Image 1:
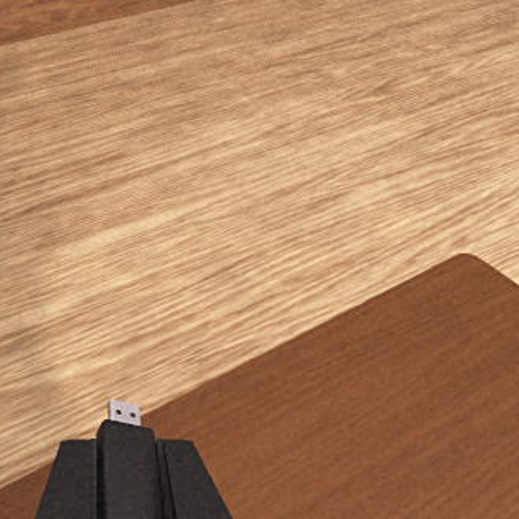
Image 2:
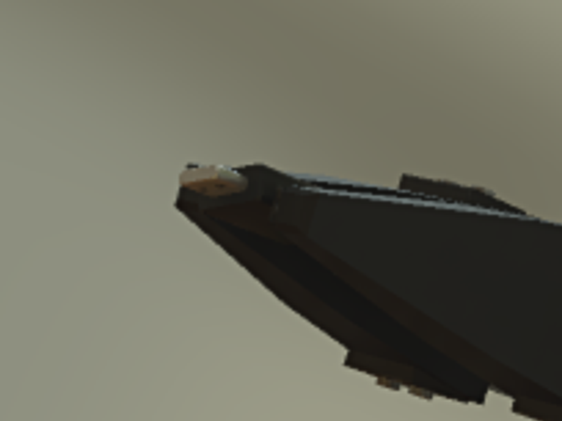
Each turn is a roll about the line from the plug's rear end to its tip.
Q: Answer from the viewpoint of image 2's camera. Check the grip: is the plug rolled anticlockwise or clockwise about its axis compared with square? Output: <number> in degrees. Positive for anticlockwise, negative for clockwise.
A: 18

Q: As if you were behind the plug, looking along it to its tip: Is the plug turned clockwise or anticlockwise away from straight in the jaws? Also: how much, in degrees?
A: 18° clockwise
